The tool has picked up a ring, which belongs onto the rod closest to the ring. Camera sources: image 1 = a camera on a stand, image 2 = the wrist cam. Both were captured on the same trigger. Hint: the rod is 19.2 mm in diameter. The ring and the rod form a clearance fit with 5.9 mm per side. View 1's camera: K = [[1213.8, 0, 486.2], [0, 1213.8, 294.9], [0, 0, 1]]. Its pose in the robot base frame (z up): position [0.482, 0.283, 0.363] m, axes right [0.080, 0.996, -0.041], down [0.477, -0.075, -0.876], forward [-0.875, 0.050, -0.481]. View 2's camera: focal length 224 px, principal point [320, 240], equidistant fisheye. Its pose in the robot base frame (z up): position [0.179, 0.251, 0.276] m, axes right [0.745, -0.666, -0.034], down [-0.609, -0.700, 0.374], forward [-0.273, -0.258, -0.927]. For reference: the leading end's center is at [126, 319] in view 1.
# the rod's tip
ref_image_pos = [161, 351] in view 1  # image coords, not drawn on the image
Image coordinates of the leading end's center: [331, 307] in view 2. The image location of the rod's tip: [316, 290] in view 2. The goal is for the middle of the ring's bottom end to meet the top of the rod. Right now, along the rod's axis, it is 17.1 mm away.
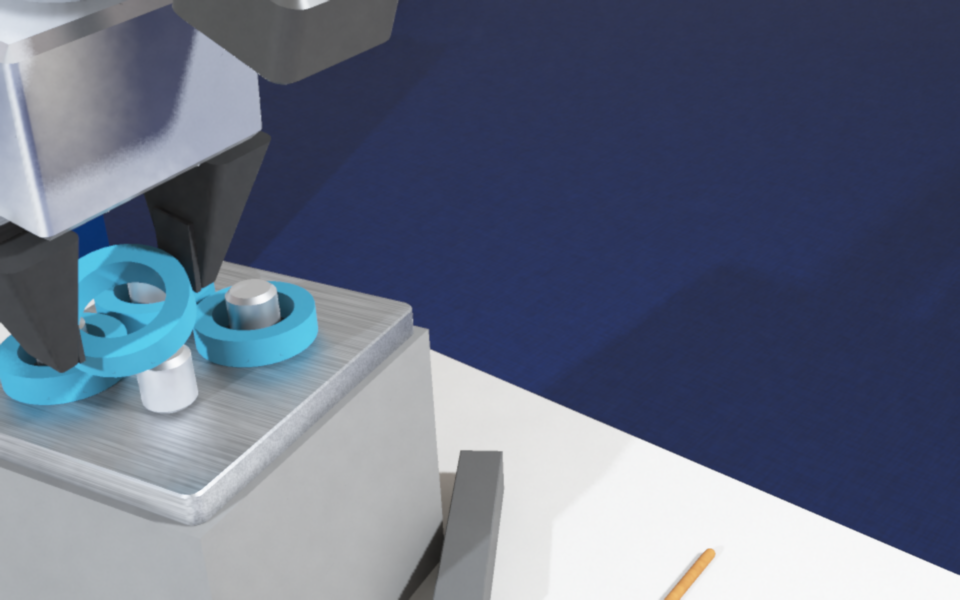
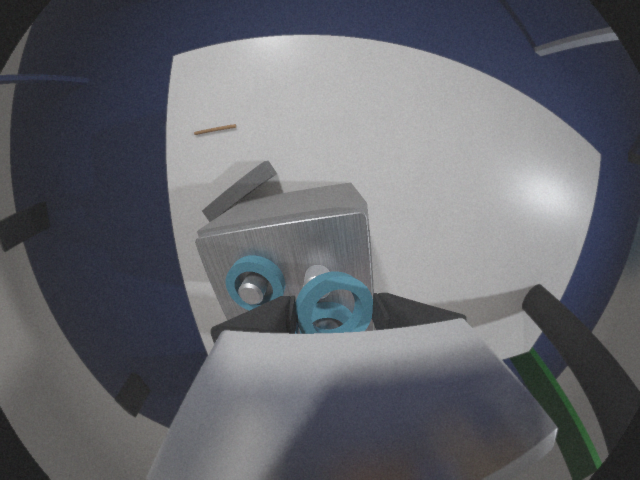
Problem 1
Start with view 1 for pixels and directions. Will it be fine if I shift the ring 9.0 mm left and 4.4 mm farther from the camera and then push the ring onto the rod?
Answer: No. That move goes the wrong way. Swing the ring's rear end 6° right and 23° farther from the camera, pivoting on its leading end. Move the ring 9.0 mm right and 4.4 mm farther from the camera. Then guide it straight on.
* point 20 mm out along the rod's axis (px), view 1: [151, 300]
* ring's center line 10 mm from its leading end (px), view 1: [118, 301]
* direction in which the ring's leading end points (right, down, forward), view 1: [0.02, 0.61, 0.79]
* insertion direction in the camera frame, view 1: [0.04, 0.88, 0.48]
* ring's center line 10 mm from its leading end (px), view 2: [337, 313]
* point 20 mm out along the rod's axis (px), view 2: [315, 308]
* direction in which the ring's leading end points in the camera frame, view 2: [-0.28, -0.10, 0.96]
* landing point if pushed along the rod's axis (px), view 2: [331, 291]
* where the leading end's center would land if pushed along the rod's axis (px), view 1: [135, 363]
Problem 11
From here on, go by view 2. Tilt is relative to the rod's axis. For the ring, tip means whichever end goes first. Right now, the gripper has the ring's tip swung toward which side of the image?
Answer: Left
